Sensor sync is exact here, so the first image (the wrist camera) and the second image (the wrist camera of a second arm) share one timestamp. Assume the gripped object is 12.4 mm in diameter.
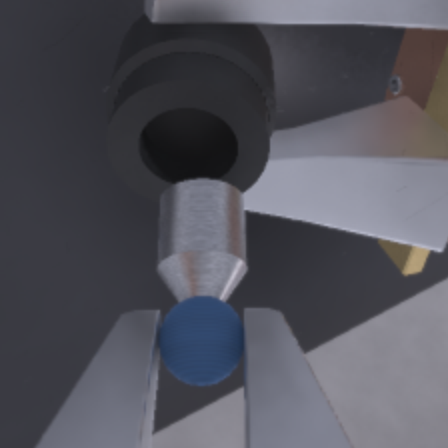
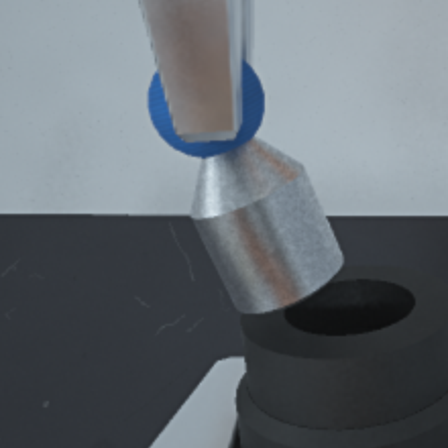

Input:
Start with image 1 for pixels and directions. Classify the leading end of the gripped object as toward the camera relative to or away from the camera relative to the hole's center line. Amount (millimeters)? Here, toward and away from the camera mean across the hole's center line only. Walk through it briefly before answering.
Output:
Image 1: leading end at (202, 198), hole at (188, 148)
Image 2: leading end at (291, 283), hole at (350, 304)
Let g be the gap along the axis, d the offset away from image 1's camera, and s the offset to the right in image 1
s ≈ 2.6 mm
In image 1 it looks 7.2 mm out along the axis: 0.62 g + 0.78 d - 0.02 s = 7.2
In image 2 it looks 2.9 mm out along the axis: 0.91 g + 0.03 d - 0.41 s = 2.9
Solving: g = 4.2 mm, d = 6.0 mm
So: Away, 6.0 mm

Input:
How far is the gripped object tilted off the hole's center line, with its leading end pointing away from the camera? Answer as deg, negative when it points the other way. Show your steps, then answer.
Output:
If it were straight, the gripped object would be seen about 43° from end-on
It's seen about 60° from end-on
Its rear end leans 60 - 43 = 17° away from the camera, so its leading end points toward the camera
So: -17

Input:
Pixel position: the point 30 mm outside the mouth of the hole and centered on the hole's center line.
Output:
(172, 315)

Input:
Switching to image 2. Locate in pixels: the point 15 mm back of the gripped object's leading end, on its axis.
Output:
(233, 157)

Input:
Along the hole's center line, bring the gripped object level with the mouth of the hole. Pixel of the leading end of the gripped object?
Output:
(295, 319)

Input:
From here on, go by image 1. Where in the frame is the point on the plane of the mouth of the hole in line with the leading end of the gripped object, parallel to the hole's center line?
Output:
(203, 180)

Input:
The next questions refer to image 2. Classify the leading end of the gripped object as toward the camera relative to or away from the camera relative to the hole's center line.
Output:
Toward

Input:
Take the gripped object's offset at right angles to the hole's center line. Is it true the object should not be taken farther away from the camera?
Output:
No
